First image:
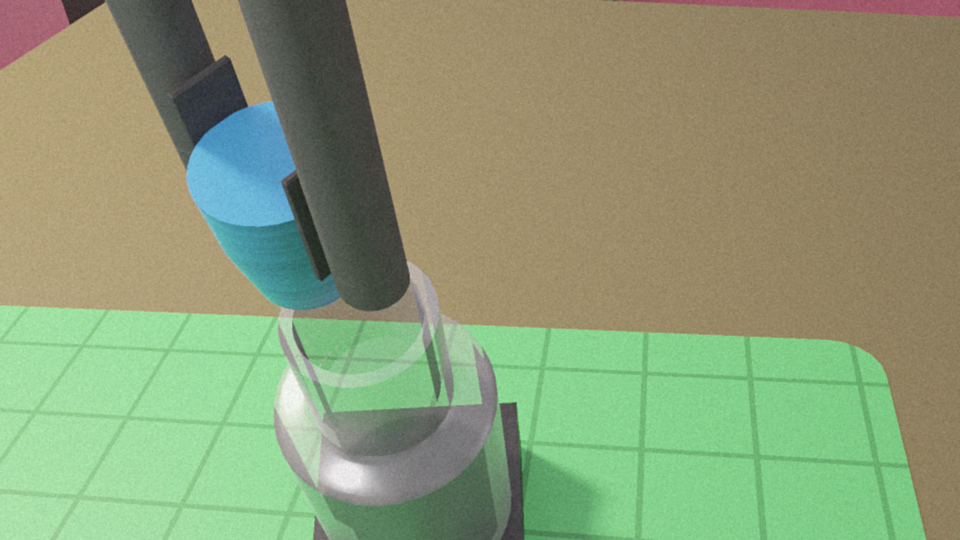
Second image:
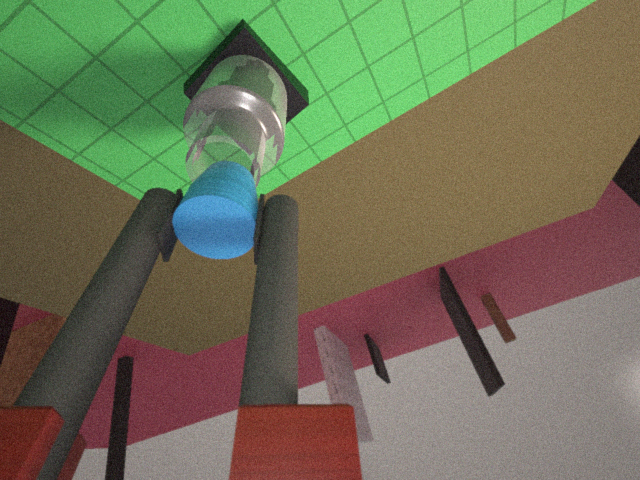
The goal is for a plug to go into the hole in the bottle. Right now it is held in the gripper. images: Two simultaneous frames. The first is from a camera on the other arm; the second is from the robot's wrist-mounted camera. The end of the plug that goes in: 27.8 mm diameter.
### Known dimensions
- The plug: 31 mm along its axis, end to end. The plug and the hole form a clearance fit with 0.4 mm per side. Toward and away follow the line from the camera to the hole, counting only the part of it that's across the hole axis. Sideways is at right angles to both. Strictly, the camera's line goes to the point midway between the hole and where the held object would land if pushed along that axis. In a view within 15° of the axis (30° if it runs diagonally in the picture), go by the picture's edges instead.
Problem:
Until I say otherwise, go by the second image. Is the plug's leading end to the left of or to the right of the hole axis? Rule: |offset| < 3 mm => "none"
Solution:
right
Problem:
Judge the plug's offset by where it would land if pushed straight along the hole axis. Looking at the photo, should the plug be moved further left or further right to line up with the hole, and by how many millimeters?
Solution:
Further left, 4 mm
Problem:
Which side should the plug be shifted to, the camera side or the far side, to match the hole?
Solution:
The far side, 6 mm.
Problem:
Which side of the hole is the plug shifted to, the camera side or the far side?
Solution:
The camera side, 6 mm.
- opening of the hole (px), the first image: (358, 316)
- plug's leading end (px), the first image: (309, 265)
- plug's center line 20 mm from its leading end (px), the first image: (285, 200)
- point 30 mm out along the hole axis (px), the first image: (329, 228)
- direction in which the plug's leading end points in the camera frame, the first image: [0.08, 0.59, 0.81]
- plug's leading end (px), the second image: (229, 183)
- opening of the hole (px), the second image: (223, 170)
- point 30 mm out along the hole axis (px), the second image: (211, 207)
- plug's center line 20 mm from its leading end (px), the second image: (221, 211)
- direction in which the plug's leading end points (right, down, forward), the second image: [-0.05, -0.66, 0.75]
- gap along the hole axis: 17 mm
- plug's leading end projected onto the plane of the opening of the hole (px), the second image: (235, 163)
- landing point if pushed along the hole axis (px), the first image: (327, 313)
